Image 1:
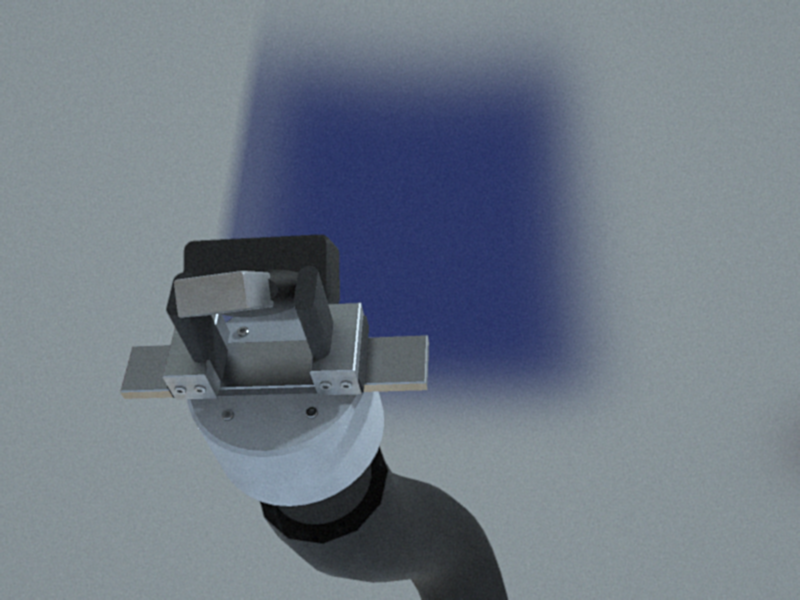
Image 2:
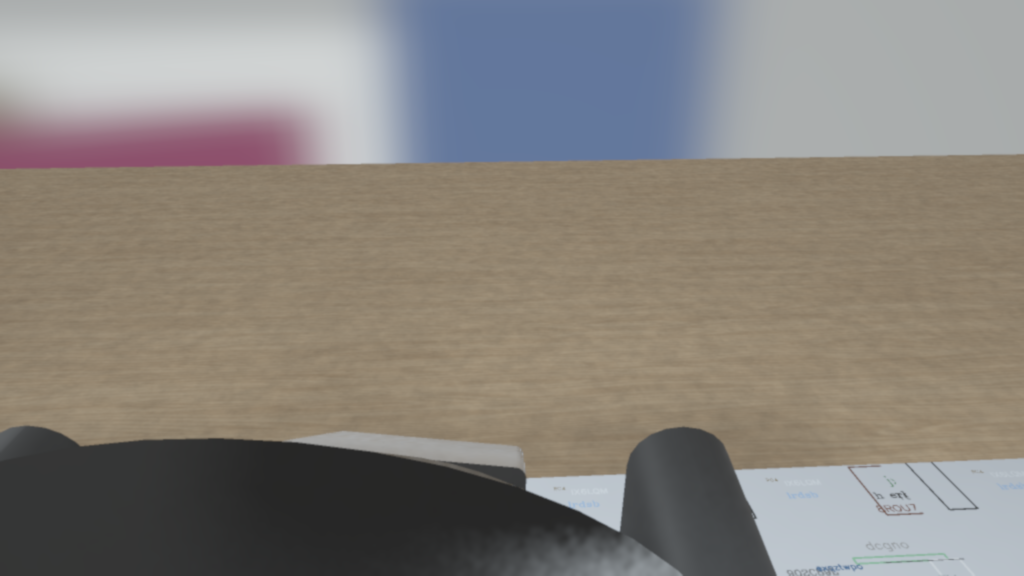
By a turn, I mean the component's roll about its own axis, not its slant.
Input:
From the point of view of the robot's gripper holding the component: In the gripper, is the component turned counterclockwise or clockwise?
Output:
clockwise

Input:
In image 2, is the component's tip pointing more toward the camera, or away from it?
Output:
away
